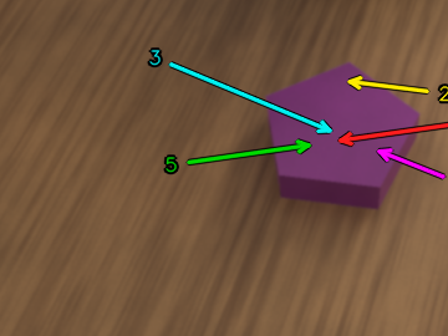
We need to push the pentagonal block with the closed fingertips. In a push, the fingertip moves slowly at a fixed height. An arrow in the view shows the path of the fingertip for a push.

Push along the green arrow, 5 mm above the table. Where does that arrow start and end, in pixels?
From (188, 162) to (308, 145)

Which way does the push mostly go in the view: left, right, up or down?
right

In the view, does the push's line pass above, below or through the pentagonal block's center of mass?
Through it

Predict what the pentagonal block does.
It slides along with almost no turn.
